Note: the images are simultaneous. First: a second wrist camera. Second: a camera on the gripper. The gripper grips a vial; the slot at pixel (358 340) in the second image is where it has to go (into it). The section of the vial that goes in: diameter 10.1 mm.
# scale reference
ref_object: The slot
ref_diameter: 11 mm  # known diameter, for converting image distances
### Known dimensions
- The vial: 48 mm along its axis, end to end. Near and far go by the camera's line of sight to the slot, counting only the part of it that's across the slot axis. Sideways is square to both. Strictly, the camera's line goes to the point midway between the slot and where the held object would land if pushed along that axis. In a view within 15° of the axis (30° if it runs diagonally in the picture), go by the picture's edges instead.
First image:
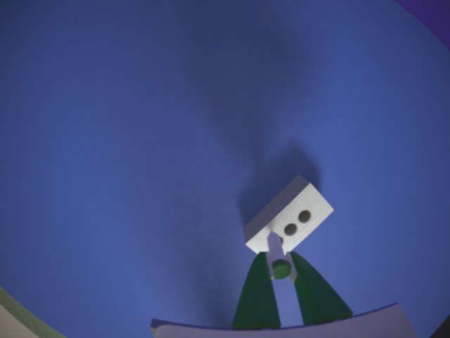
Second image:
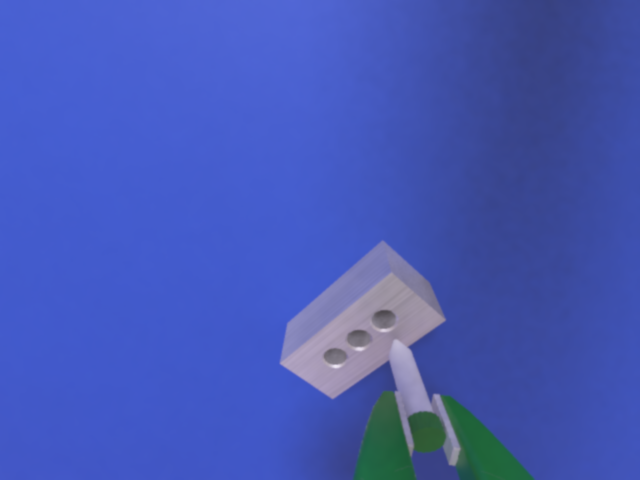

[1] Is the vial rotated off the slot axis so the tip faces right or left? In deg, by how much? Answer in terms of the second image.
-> left, 4°
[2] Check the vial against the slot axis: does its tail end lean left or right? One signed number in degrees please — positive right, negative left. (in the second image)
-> 4
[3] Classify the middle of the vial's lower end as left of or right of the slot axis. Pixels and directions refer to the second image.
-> right
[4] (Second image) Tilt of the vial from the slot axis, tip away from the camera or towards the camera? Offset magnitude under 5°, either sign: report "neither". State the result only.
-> neither
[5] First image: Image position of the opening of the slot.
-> [290, 229]
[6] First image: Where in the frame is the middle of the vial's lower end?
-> [271, 232]
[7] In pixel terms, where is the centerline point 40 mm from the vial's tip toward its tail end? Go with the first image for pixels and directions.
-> [279, 264]
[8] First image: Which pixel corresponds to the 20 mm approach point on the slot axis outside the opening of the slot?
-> [297, 242]
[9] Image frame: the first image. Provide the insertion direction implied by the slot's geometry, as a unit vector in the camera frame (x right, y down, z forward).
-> [0.02, -0.21, 0.98]
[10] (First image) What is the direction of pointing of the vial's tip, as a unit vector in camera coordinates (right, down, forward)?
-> [0.07, -0.25, 0.96]
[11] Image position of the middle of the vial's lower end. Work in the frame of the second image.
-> [395, 341]
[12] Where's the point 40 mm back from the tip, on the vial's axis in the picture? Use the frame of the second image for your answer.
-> [420, 418]
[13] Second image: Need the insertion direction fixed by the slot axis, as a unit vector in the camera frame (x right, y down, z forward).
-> [0.04, -0.46, 0.89]
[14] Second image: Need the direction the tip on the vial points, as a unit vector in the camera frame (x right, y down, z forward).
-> [-0.02, -0.41, 0.91]
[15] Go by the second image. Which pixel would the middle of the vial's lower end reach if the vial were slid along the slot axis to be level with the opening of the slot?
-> [395, 339]
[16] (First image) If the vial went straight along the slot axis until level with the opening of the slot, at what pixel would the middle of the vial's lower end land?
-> [271, 231]
